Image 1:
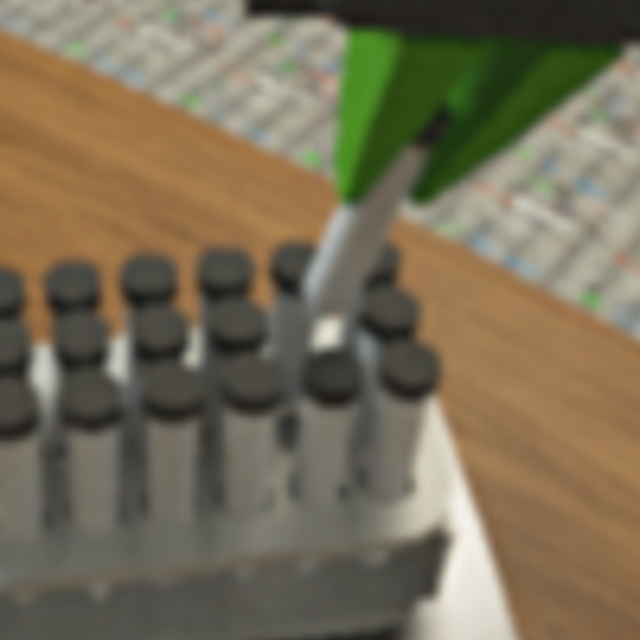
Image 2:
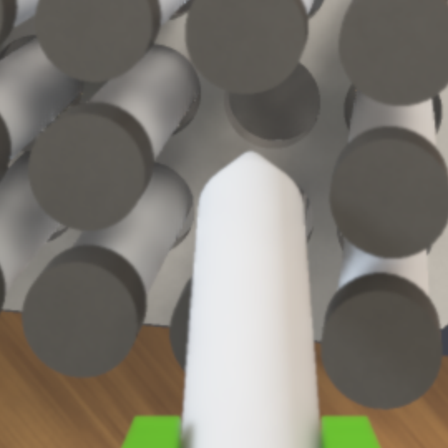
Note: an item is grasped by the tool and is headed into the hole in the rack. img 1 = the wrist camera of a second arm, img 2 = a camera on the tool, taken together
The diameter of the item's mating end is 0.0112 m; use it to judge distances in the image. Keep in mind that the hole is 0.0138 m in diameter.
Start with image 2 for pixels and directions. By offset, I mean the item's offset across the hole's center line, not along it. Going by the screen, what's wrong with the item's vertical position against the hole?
It's high
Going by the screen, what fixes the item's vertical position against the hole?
Bring it lower
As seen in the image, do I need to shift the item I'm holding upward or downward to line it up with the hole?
downward
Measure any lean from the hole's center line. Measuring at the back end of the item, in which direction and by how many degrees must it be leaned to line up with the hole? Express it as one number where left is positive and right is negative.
+6°
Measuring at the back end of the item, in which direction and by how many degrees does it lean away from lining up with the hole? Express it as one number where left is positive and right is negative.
-6°
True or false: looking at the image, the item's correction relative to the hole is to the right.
False
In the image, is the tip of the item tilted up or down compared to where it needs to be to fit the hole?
up
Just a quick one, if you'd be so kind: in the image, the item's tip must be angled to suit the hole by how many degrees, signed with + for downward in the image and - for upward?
+13°
